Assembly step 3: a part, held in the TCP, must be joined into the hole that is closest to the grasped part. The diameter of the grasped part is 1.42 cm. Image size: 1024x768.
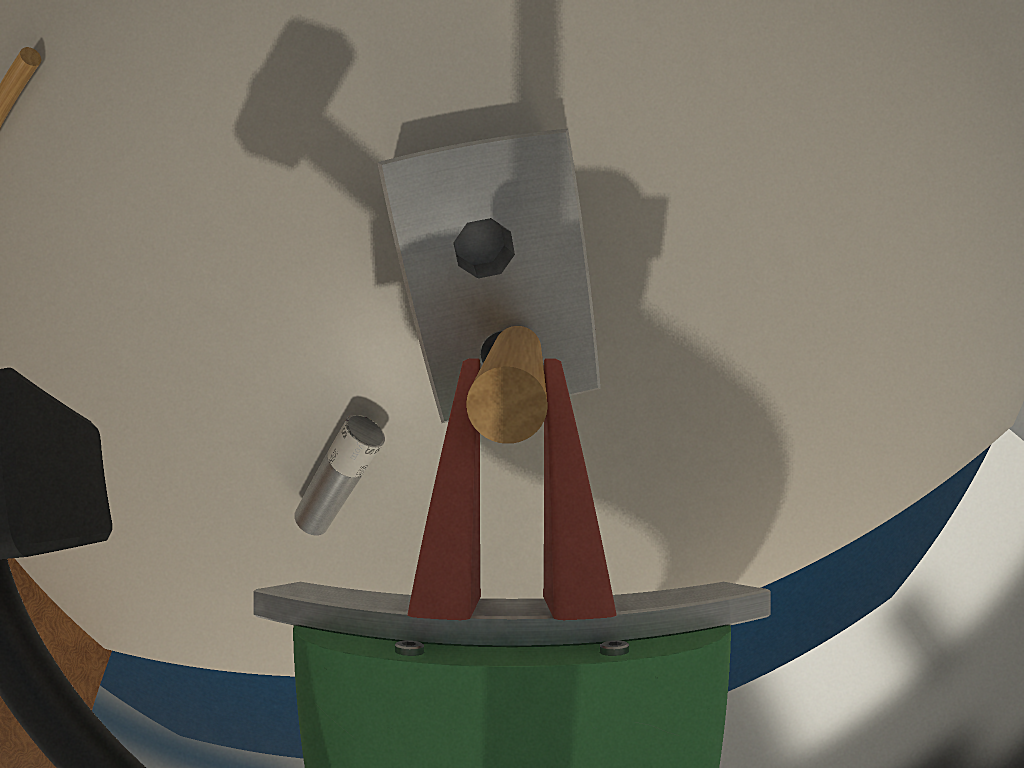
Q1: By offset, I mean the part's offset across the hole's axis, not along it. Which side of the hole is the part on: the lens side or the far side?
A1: the lens side

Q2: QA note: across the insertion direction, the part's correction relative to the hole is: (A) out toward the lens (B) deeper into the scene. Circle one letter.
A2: B

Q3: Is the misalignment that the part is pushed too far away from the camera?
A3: No

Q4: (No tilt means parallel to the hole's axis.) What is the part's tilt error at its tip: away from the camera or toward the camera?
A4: The tip is off by 13° away from the camera.

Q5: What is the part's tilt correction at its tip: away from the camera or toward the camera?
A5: The tip needs 13° toward the camera.

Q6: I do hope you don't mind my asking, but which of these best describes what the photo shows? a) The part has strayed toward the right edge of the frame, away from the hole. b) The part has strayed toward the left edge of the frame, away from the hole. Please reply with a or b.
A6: a

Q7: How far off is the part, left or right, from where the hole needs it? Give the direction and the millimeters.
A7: 4.3 mm right

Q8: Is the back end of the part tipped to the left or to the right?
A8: left
